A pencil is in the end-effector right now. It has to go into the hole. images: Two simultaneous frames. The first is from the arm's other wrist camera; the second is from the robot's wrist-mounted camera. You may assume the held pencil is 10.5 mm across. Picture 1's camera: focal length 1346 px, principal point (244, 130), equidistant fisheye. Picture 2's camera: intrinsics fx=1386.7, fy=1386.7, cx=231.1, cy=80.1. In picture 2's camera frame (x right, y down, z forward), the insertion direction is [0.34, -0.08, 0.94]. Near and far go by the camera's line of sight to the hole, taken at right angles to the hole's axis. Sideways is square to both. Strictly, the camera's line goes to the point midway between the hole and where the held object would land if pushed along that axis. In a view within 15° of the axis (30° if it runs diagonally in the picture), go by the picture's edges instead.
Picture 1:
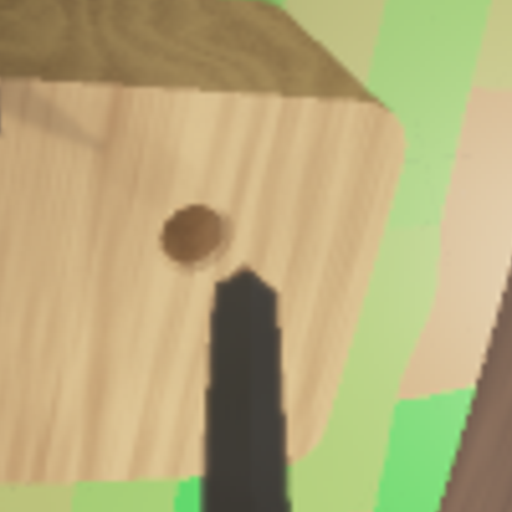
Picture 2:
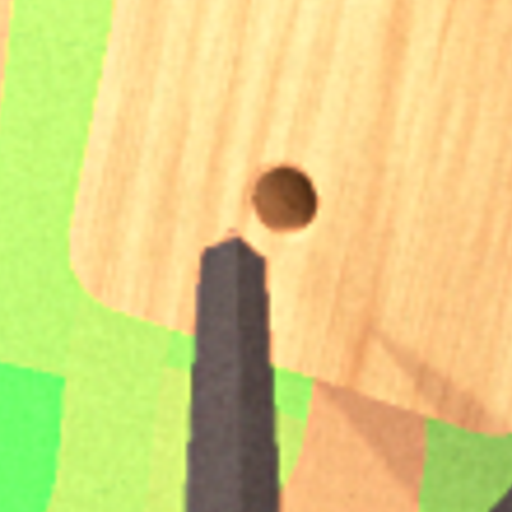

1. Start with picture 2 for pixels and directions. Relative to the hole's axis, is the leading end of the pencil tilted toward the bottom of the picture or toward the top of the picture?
Up
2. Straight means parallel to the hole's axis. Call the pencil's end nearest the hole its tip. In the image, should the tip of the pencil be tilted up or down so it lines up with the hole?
down
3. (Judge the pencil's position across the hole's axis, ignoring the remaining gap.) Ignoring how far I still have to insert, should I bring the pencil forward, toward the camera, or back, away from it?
I should bring it forward.
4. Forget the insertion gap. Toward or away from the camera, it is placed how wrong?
Too far away from the camera
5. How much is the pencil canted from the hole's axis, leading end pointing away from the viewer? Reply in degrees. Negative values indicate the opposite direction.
12
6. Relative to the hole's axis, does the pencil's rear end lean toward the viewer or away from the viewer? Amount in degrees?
12 degrees toward
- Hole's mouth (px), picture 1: (194, 238)
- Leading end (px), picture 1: (244, 265)
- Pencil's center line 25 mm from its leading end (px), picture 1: (244, 333)
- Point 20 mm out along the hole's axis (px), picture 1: (235, 302)
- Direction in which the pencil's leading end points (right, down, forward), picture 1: [0.00, -0.27, 0.96]
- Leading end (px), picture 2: (231, 231)
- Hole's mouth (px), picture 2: (282, 201)
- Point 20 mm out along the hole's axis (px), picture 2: (240, 224)
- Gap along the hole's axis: 14.1 mm
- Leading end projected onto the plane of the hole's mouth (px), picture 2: (261, 215)
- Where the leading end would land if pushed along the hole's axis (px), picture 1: (214, 222)
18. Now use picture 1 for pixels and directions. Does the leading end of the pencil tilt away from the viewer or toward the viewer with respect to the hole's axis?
Away
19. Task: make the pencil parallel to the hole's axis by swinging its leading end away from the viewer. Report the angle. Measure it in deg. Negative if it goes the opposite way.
-19
